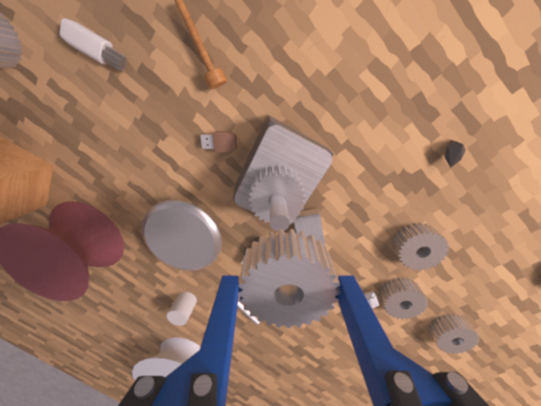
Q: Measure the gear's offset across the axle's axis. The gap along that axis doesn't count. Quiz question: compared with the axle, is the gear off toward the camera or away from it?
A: Away from it
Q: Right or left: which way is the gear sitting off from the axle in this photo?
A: right
